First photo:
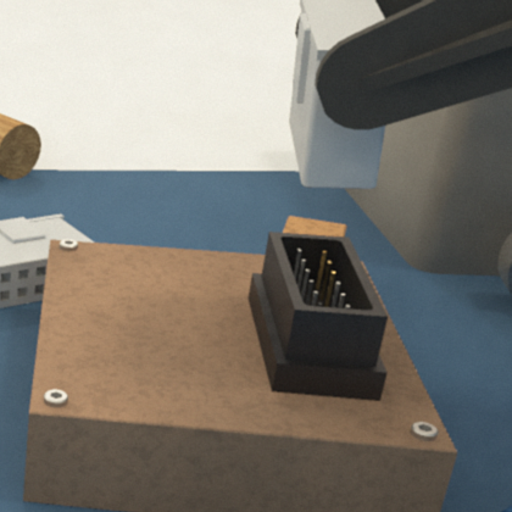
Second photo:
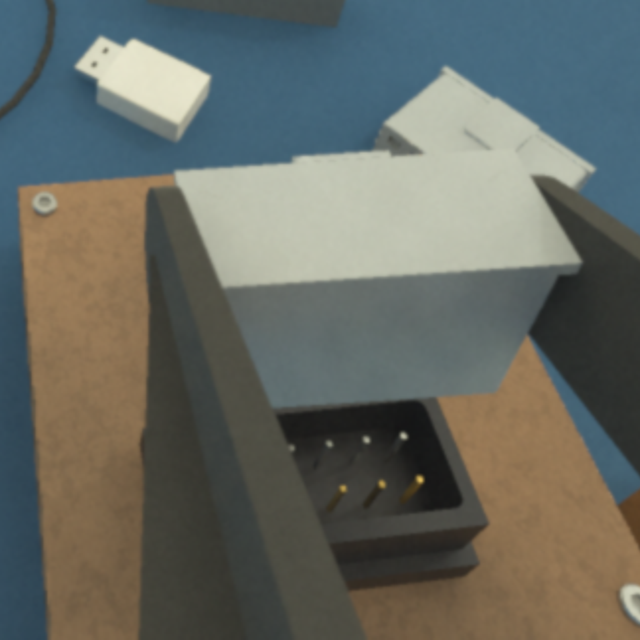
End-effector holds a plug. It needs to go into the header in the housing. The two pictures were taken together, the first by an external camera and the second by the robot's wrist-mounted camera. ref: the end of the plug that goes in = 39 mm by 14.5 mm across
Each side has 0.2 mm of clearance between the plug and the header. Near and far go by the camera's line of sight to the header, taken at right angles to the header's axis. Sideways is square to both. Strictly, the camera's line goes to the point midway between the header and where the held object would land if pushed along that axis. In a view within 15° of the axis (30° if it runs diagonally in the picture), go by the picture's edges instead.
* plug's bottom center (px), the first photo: (329, 152)
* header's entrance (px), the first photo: (323, 270)
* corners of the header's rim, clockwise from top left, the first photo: (279, 235), (341, 240), (374, 311), (304, 305)
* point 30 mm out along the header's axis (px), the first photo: (349, 147)
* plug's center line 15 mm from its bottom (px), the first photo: (338, 86)
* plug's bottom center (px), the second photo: (329, 346)
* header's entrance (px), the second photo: (319, 464)
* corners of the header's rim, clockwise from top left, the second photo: (181, 424), (422, 398), (466, 507), (203, 538)
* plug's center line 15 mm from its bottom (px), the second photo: (346, 283)
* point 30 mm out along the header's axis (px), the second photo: (369, 380)
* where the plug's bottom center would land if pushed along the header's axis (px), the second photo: (287, 432)
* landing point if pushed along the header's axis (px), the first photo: (305, 275)

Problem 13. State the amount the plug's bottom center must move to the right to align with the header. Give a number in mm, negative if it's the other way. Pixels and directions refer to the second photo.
+5.8

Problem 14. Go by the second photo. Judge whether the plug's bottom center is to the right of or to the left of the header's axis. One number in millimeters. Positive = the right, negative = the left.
-5.8

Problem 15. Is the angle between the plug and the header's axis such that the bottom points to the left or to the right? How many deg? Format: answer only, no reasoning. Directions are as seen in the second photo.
right, 5 degrees

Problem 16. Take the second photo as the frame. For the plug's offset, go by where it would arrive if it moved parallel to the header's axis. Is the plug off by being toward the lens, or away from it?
Away from the lens, 0.9 mm.

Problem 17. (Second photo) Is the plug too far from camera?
Yes

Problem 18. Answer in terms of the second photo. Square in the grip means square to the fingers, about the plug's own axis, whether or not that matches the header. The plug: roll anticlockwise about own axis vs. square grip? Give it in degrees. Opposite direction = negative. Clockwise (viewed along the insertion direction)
0

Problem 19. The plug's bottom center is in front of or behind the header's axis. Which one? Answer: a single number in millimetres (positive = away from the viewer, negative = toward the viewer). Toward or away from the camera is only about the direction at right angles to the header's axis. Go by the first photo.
-4.4

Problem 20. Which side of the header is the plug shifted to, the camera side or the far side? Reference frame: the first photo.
The camera side, 4.4 mm.
